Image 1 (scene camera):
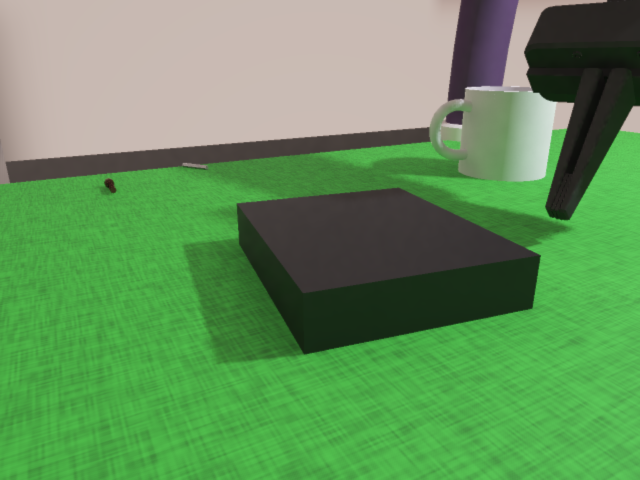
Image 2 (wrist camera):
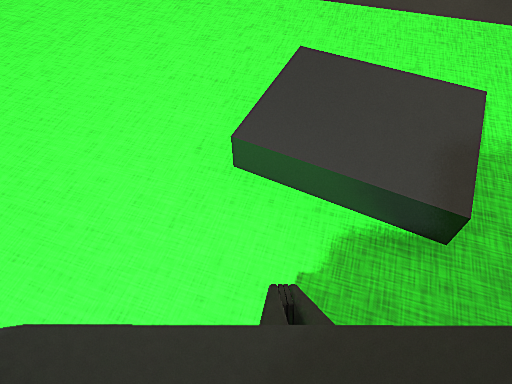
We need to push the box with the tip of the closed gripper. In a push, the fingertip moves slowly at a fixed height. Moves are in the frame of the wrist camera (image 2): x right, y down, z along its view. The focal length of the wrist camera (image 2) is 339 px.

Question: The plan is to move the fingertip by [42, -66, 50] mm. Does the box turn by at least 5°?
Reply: No.

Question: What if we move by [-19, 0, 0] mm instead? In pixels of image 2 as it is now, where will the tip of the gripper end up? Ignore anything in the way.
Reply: [237, 299]

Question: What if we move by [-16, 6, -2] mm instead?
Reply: [243, 315]

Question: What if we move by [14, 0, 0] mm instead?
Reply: [315, 299]

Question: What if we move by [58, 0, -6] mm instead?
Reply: [431, 304]
